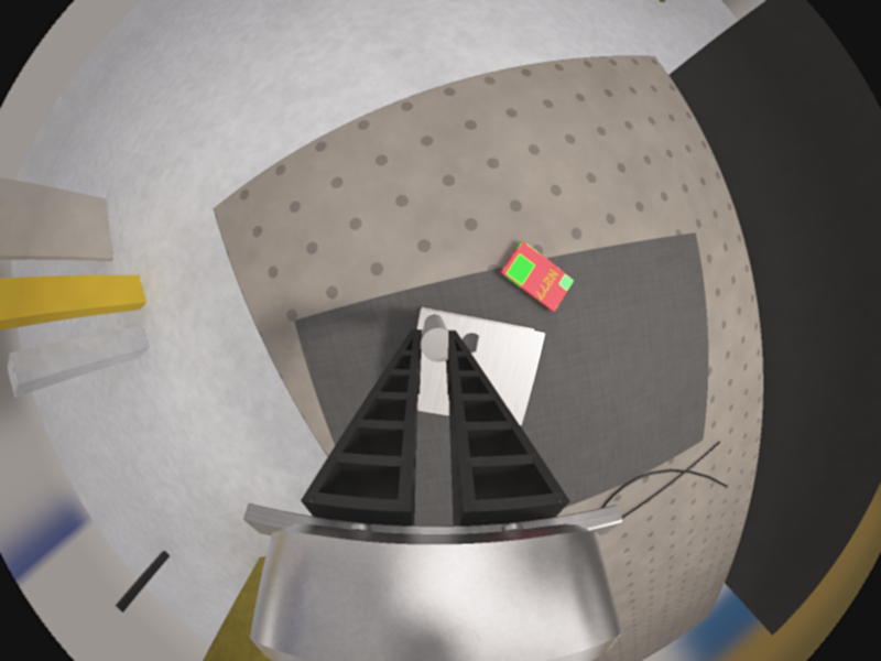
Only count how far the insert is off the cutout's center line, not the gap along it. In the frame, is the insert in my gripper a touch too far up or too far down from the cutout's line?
up
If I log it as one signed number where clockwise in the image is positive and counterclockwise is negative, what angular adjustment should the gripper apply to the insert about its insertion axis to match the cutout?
9°
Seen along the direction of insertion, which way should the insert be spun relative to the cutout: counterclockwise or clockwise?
It should be spun clockwise.
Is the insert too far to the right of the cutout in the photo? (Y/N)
N
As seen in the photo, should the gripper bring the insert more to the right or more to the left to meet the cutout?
It should bring it more to the right.
